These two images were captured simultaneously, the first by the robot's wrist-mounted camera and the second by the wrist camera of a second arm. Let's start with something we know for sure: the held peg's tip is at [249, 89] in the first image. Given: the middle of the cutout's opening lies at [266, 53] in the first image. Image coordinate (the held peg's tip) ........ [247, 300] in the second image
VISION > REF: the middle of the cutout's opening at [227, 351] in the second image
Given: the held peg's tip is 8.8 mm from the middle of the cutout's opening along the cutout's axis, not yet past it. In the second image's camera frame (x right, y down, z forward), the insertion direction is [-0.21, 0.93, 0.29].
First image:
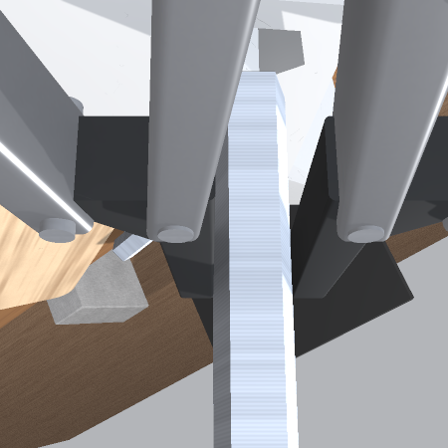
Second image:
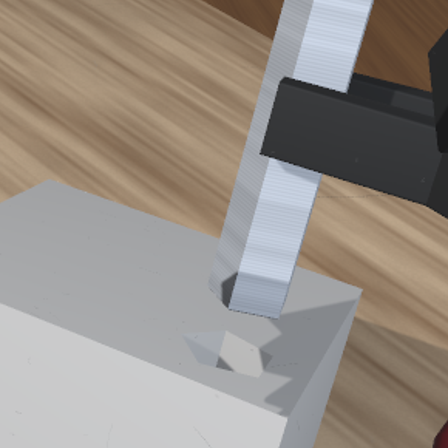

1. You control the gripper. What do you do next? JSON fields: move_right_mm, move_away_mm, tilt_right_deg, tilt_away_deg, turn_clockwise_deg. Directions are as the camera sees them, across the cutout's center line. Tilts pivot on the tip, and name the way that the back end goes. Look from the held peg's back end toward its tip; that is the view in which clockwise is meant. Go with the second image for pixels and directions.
{"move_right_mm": -1.0, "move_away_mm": -3.6, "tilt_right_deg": 0, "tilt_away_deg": 0, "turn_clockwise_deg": 6}
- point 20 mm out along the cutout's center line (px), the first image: [269, 142]
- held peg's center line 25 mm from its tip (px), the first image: [251, 207]
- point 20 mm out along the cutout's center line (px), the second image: [256, 247]
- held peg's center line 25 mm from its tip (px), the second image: [285, 167]
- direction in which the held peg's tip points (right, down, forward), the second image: [-0.21, 0.93, 0.29]
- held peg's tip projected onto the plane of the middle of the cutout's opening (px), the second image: [235, 345]
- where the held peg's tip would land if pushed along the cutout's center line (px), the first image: [248, 50]
